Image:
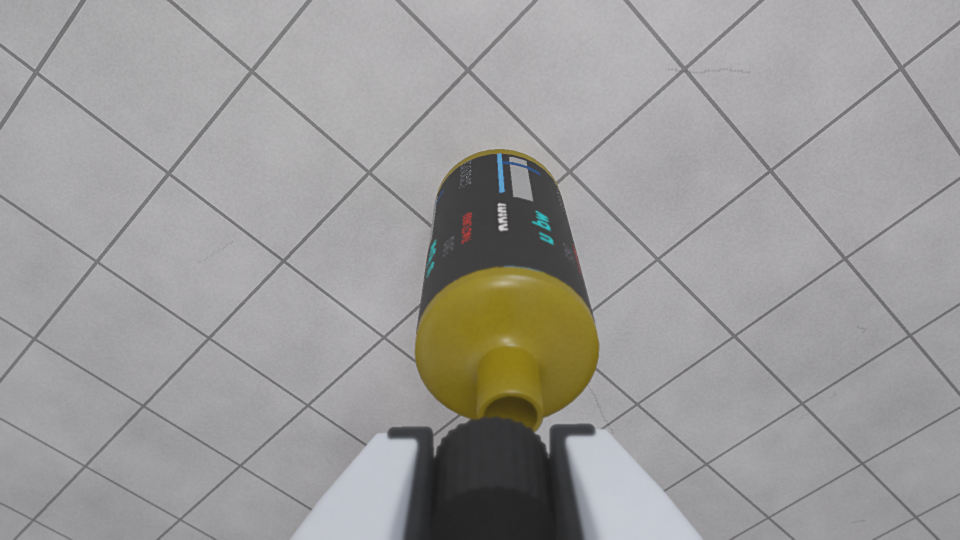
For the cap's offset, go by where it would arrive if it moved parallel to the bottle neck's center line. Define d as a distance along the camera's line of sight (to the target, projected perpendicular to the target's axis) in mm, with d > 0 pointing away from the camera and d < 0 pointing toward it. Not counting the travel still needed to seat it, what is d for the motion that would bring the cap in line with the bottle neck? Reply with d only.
-0.6
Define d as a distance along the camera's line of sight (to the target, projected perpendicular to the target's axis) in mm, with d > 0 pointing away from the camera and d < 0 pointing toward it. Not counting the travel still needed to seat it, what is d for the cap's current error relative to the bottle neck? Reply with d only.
0.6
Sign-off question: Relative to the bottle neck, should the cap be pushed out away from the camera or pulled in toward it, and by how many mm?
In toward the camera, 0.6 mm
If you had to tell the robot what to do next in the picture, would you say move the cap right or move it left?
I'd say move it right.
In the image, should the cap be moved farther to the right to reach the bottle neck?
Yes
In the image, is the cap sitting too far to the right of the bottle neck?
No
